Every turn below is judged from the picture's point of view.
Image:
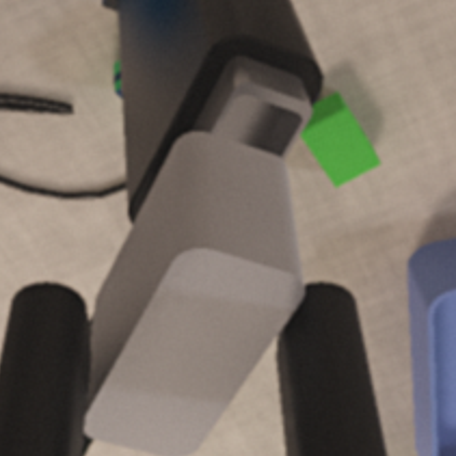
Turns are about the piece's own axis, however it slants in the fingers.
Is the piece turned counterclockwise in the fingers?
no
